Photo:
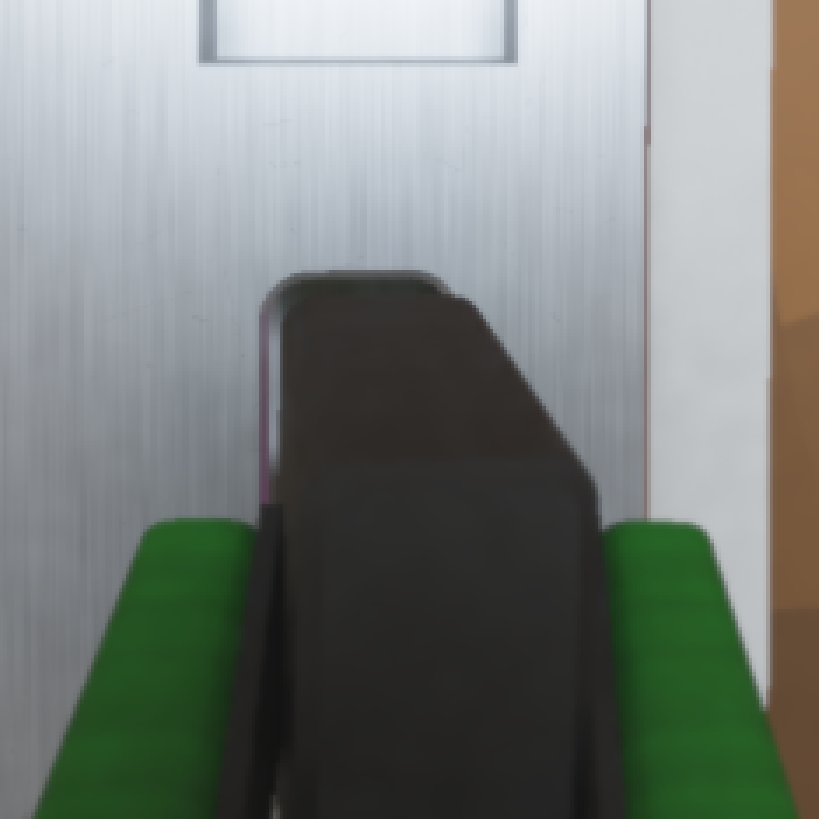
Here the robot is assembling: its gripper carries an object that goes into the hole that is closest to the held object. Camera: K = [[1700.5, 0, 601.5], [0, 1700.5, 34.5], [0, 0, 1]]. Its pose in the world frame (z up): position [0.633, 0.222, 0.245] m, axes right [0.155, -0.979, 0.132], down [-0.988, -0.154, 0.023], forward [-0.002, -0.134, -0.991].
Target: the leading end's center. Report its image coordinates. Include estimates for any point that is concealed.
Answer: [377, 493]

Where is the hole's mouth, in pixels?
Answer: [360, 445]

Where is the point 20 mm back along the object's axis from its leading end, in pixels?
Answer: [402, 593]

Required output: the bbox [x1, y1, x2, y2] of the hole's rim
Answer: [268, 278, 450, 613]

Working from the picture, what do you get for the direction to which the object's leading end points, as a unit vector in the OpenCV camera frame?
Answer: [-0.21, -0.04, 0.98]

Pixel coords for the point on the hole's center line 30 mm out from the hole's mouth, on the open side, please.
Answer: [356, 542]

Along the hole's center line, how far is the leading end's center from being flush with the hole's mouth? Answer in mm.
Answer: Unclear from nearly end-on: about 32 to 50 mm. A side view would help.

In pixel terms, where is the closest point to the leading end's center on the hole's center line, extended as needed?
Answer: [354, 604]

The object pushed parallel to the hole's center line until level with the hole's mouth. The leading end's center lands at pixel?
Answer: [377, 363]

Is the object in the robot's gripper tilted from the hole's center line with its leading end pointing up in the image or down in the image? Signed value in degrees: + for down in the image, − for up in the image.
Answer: -1

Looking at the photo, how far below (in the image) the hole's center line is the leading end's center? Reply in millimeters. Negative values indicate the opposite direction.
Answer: -8

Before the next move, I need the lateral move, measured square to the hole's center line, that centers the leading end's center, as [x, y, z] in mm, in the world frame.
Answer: [-8.2, 0.4, 0.0]

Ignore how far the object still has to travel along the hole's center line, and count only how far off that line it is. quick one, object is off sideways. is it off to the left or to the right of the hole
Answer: to the right

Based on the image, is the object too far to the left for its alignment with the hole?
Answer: No

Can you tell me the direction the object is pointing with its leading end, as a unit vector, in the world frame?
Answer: [0.01, 0.08, -1.00]

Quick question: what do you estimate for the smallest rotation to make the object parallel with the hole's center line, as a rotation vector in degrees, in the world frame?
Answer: [-4, 0, 0]

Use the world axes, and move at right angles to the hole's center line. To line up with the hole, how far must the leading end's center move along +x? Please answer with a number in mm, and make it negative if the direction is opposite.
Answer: -8

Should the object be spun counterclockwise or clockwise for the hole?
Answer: Counterclockwise

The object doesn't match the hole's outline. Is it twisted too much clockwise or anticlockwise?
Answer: clockwise

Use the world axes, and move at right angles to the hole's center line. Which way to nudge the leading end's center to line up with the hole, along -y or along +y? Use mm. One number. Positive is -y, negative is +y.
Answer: 0

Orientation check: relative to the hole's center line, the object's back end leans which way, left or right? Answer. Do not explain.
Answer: Right

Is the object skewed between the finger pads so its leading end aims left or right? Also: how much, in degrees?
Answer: 7 deg left
